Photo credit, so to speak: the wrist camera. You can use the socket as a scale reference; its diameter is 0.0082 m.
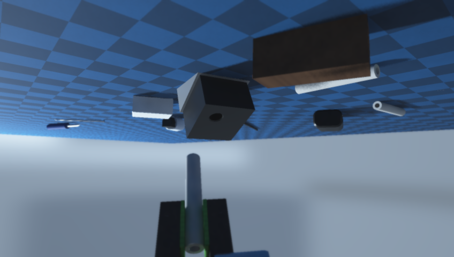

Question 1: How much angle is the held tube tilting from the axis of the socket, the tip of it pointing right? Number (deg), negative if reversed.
3.4
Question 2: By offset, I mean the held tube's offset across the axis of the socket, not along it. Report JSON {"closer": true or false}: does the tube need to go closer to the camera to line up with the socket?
{"closer": false}
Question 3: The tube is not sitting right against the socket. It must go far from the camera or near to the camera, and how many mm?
Far from the camera, by 9.7 mm.
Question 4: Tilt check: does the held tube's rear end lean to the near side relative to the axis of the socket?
Yes
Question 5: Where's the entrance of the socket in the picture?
(216, 117)
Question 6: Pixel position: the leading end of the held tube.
(193, 158)
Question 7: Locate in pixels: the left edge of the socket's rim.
(209, 118)
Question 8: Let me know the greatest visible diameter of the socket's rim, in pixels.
13
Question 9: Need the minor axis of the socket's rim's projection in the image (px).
7
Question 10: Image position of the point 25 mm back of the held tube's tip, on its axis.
(193, 195)
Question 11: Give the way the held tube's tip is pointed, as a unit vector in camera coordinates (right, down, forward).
[-0.11, -0.59, 0.80]
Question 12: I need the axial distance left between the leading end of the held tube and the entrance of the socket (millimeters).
30.2
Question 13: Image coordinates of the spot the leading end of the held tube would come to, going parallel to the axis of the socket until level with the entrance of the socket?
(186, 113)
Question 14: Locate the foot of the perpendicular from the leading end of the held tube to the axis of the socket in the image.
(225, 160)
